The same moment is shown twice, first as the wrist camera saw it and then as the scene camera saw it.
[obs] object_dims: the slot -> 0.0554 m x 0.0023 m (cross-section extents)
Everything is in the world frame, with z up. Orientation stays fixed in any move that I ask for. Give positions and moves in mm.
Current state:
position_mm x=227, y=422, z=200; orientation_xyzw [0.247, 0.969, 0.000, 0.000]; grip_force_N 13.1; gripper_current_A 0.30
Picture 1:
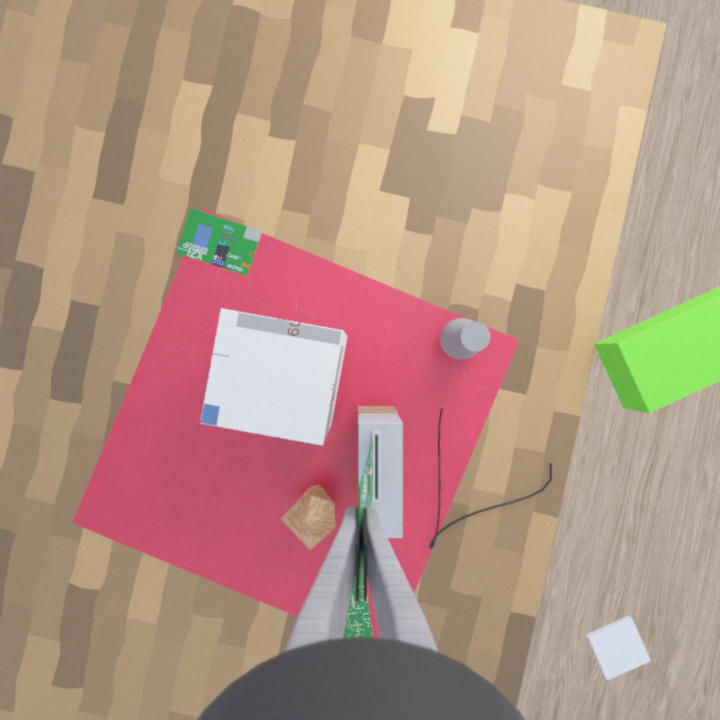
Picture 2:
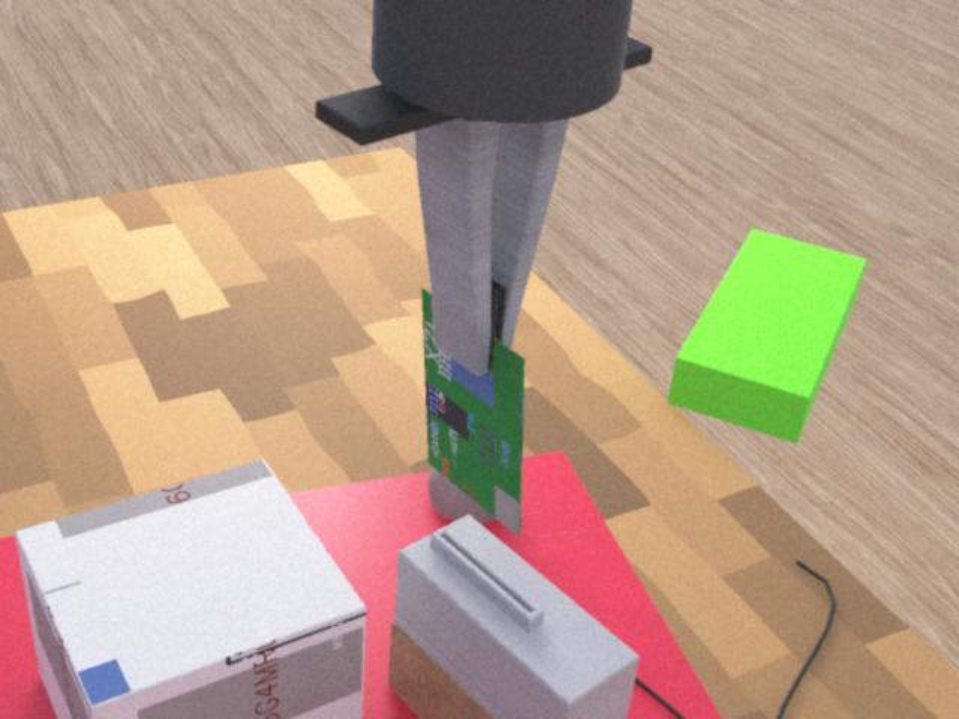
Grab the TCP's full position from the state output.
x=227, y=422, z=200
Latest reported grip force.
13.1 N
